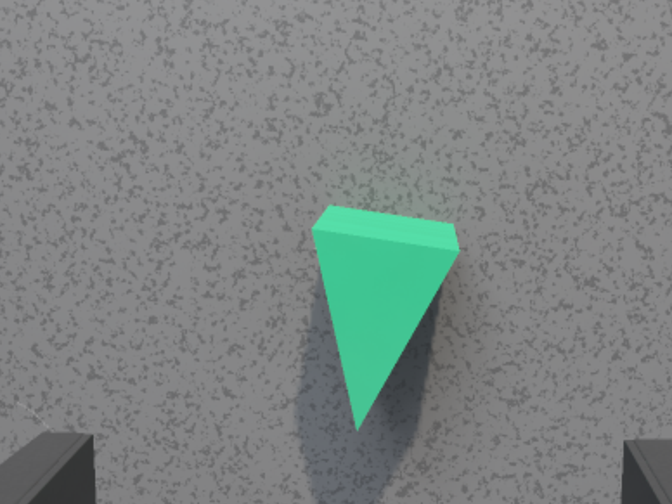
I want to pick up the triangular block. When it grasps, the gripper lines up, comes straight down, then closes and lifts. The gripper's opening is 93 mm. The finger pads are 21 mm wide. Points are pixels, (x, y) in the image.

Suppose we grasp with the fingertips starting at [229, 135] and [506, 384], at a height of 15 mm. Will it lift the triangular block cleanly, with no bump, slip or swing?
Yes.
